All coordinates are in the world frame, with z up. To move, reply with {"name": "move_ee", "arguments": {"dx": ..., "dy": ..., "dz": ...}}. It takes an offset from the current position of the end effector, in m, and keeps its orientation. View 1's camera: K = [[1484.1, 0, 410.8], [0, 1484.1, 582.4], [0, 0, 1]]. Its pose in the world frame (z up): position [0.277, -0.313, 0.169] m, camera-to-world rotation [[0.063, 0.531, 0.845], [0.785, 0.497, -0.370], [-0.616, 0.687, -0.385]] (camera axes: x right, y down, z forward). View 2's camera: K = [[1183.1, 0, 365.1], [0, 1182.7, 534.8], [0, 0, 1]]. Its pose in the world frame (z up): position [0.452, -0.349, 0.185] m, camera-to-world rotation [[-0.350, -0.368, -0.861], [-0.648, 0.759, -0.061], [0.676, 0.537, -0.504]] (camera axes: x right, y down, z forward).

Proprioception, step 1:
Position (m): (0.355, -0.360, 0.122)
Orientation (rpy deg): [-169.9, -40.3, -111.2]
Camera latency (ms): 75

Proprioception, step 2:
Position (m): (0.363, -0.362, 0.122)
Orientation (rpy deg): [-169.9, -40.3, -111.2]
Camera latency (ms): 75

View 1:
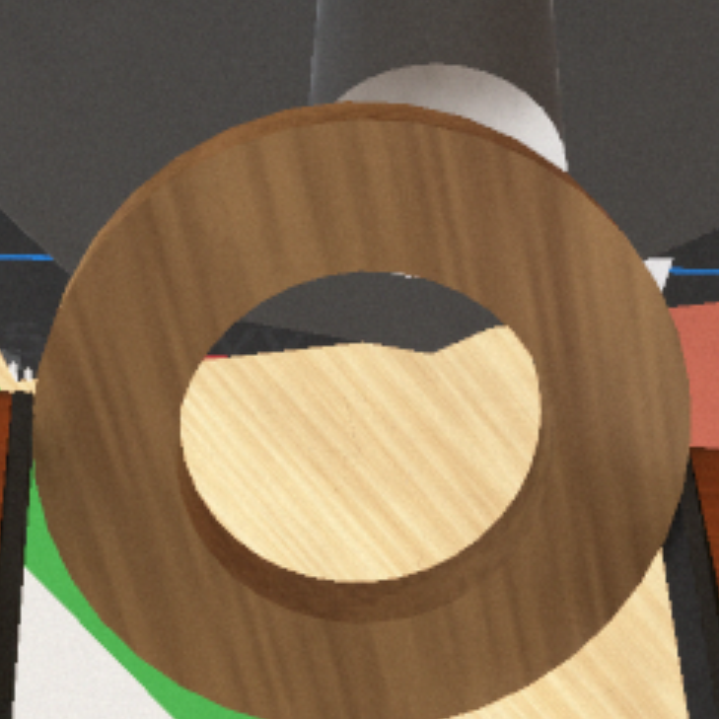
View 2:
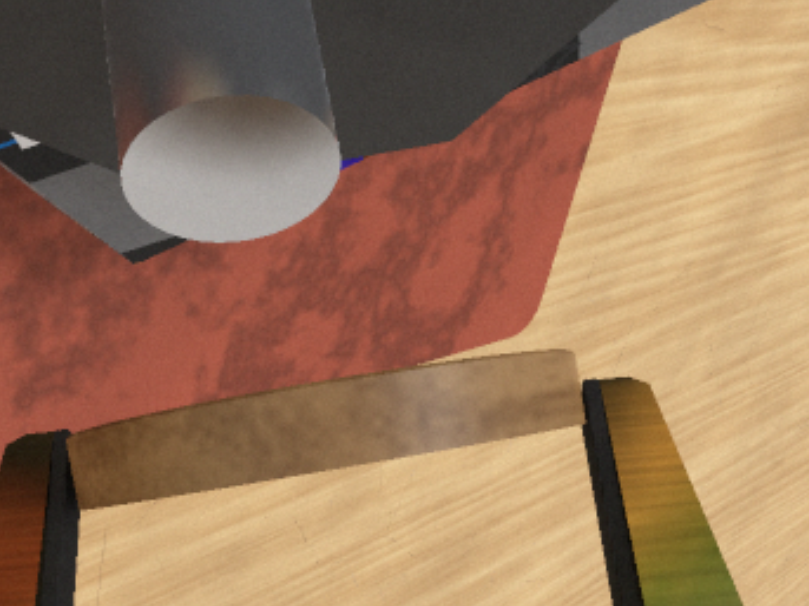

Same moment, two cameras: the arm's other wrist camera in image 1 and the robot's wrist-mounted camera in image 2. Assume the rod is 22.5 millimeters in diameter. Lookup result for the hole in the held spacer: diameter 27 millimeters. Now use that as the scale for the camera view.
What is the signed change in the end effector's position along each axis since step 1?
(0.008, -0.002, 0.000)
